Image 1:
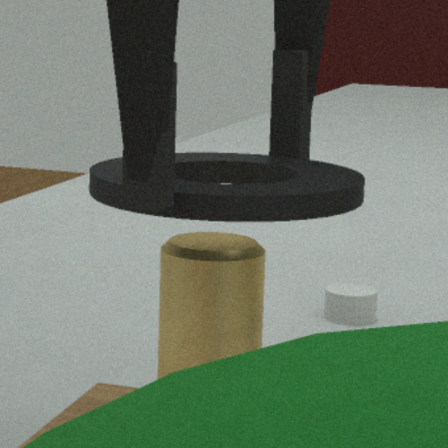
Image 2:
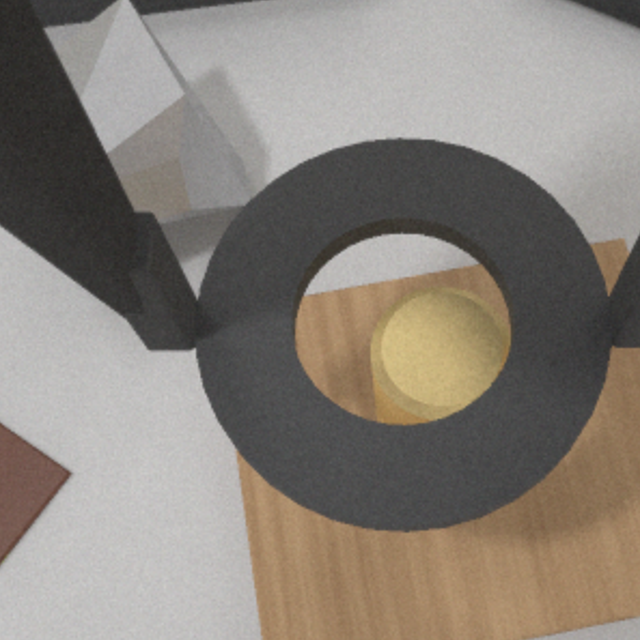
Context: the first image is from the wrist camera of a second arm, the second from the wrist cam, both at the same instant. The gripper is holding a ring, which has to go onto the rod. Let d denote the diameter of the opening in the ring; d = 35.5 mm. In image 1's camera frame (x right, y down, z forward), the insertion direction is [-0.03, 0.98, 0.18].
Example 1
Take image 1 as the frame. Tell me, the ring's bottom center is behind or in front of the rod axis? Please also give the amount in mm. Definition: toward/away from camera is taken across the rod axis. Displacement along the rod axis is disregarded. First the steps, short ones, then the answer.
Image 1: bottom at (225, 195), rod at (213, 241)
Image 2: bottom at (402, 330), rod at (442, 348)
Let g be the gap along the axis, d the offset away from image 1's camera, and s the offset to the right in image 1
s ≈ 2.7 mm
In image 1 it looks 11.2 mm out along the axis: 0.98 g + 0.21 d = 11.2
In image 2 it looks -6.7 mm across the axis (right is positive): -0.83 d - 0.55 s = -6.7
Solving: g = 10.1 mm, d = 6.3 mm
Answer: Behind, 6.3 mm

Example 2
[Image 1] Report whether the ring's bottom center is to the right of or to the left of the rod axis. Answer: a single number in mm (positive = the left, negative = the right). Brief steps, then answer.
Bottom at (225, 195), rod at (213, 241)
Gap along the axis ≈ 10.1 mm
Pushed straight on, it lands at (224, 235)
Its miss has a component of 11.1 px to the right
Scale that way ≈ 4.14 px/mm
Offset = 11.1 / 4.14 = 2.7 mm
Answer: -2.7

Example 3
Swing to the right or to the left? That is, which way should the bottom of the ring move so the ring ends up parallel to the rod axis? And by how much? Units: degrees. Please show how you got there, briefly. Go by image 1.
Bottom at (225, 195)
10 mm back along its center line: (227, 154)
If it were straight, that would be at (227, 154)
The difference has a component of 0.0 px to the left
At about 4.14 px/mm, that's 0.0 / 4.14 = 0.0 mm
Its top leans asin(0.0 / 10) = 0° that way
Answer: 0°
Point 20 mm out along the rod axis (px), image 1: (215, 158)
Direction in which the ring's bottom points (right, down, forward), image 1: [-0.03, 0.98, 0.18]
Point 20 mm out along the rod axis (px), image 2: (446, 304)
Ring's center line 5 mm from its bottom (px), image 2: (402, 318)
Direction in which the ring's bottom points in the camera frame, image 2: [0.01, 0.36, 0.93]
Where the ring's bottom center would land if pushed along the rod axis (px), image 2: (403, 350)
